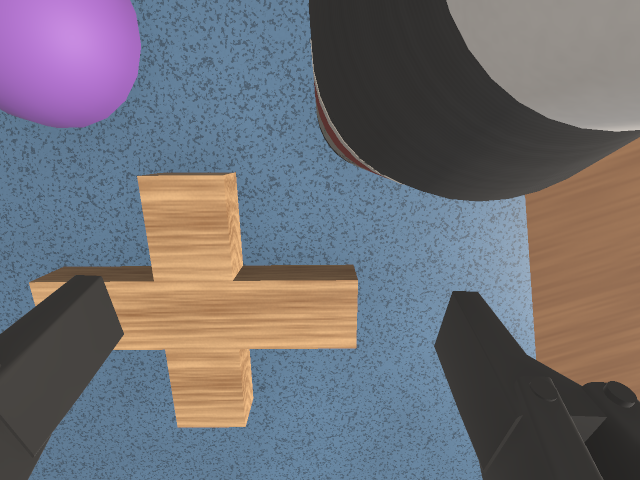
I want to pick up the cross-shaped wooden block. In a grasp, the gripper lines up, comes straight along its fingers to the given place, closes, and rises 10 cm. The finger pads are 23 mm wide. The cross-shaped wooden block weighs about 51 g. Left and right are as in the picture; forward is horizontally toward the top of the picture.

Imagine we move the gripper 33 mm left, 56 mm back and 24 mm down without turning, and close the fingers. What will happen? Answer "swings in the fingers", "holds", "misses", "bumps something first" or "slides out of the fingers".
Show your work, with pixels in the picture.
Open fingertips: (96, 399) and (330, 408)
Their height above the table: 10 mm
Way in: clear.
The fingers overlap it by 7 mm from their tips.
Width at the pads: 28 mm
Once gripped, the pads press on it head-on.
Weight: about 51 g
Center of mass: (205, 306)
The pads can hold that.
Answer: holds
